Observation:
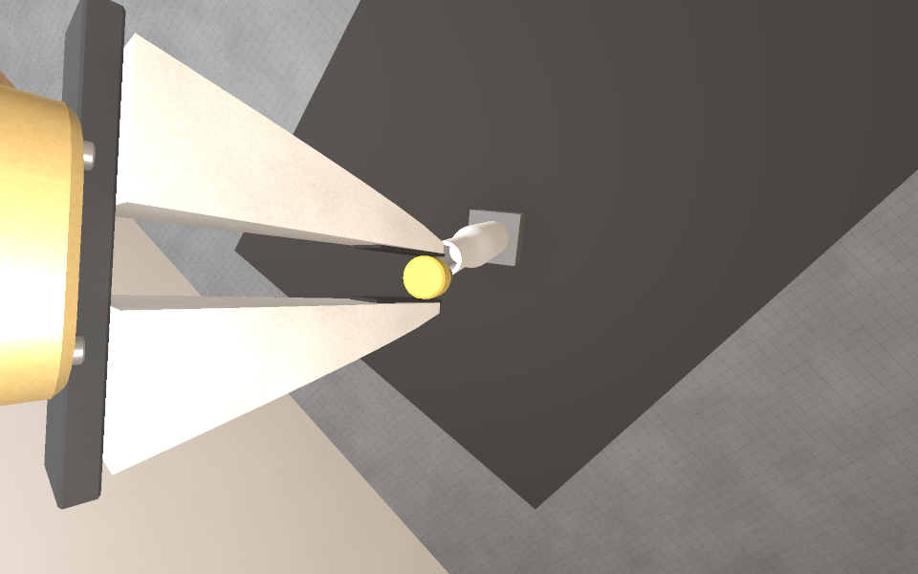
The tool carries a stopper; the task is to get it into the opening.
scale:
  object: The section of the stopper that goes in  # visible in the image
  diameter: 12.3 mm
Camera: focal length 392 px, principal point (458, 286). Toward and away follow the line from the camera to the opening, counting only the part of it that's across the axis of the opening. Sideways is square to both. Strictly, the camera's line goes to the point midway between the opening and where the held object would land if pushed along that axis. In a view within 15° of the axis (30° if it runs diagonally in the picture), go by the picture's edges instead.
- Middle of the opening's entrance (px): (444, 258)
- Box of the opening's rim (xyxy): [431, 245, 457, 272]
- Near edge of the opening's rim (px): (456, 252)
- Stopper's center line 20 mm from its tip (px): (431, 276)
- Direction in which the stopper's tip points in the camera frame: [0.20, -0.05, 0.98]
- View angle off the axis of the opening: 19°
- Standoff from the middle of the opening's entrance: 0.9 mm
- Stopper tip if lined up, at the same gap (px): (443, 259)
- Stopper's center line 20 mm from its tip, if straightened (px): (428, 283)
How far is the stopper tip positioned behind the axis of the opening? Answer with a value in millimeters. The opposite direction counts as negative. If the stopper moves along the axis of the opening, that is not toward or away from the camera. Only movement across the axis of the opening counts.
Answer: 3.9
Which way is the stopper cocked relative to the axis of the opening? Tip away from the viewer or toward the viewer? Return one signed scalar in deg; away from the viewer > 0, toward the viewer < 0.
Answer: 7
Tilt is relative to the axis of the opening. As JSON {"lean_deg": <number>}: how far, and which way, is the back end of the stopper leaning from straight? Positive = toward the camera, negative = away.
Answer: {"lean_deg": 7}
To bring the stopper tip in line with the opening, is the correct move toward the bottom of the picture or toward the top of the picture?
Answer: Up
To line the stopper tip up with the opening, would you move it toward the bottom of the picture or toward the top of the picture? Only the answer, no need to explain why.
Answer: Up
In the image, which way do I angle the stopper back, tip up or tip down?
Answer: Tip up
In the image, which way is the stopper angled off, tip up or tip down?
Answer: Tip down
